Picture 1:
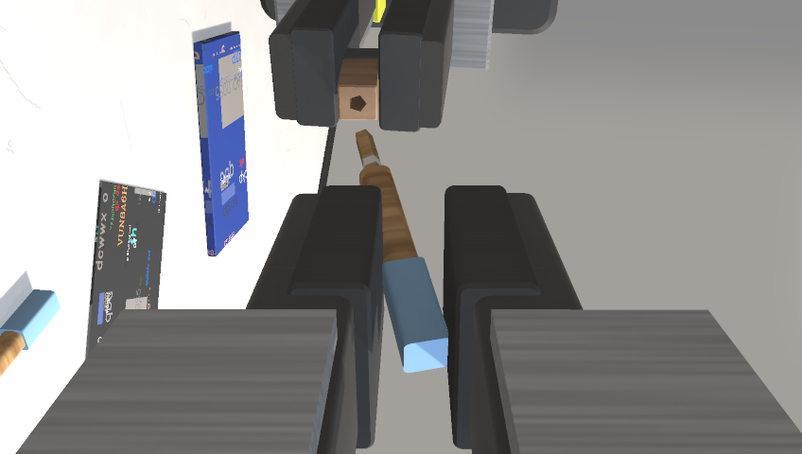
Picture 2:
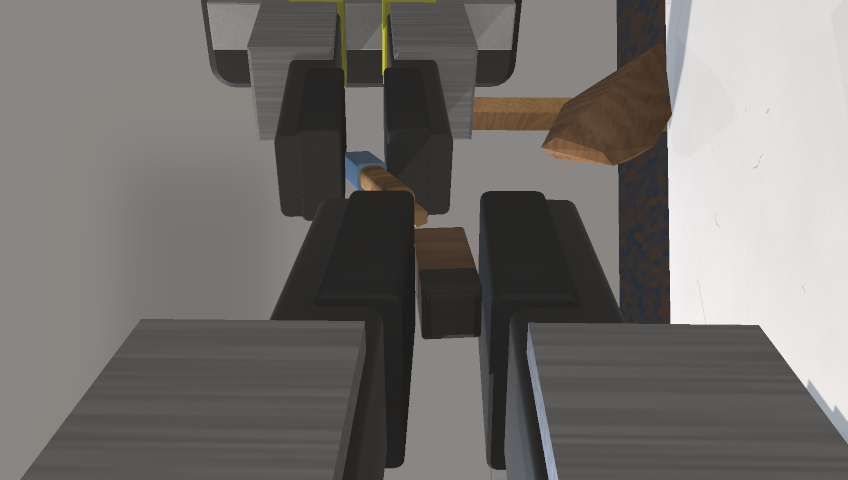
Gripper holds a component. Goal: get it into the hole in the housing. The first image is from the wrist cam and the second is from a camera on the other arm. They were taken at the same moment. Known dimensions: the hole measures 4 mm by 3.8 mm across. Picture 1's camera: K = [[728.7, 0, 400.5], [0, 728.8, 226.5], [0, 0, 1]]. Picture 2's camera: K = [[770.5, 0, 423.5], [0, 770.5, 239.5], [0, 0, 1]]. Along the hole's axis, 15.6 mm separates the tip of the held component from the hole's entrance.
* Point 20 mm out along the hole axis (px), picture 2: [429, 209]
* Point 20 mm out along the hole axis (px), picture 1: [351, 145]
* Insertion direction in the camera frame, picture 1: [0.01, -0.57, 0.82]
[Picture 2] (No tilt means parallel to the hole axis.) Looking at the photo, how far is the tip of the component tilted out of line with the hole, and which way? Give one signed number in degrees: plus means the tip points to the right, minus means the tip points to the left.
13°
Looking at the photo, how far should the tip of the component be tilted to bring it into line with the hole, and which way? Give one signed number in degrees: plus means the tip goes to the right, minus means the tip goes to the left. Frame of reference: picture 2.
-13°
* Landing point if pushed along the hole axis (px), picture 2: [425, 251]
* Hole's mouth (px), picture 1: [357, 103]
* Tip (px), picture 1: [363, 136]
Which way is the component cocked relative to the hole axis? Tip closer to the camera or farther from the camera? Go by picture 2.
Closer
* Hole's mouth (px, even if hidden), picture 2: [438, 250]
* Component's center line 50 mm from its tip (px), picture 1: [414, 311]
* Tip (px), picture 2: [419, 218]
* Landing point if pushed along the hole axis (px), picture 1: [366, 103]
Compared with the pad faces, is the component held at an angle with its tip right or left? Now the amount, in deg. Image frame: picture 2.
Right, 12°
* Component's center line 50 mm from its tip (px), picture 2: [364, 171]
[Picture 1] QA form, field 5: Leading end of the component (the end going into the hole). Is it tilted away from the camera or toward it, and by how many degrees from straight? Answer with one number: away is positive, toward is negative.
-5°
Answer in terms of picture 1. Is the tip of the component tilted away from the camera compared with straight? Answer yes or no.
no
